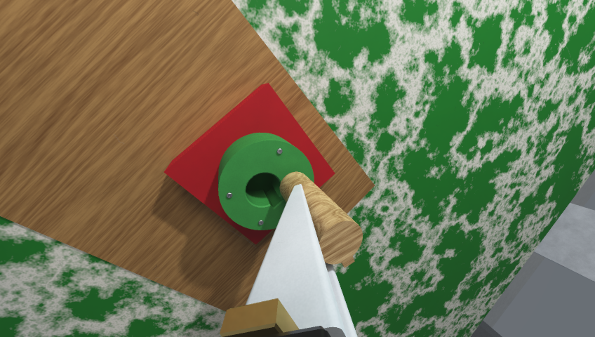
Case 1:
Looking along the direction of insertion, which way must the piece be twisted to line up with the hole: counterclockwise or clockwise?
counterclockwise
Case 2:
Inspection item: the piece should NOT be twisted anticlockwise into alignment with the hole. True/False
False
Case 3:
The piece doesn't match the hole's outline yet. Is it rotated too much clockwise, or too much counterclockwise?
It's rotated too much clockwise.
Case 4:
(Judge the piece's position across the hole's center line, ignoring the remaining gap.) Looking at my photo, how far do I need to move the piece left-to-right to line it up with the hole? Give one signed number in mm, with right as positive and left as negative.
-25 mm
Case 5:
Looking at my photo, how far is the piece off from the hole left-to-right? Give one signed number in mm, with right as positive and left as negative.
+25 mm
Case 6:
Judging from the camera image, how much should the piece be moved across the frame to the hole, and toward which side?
25 mm toward the left
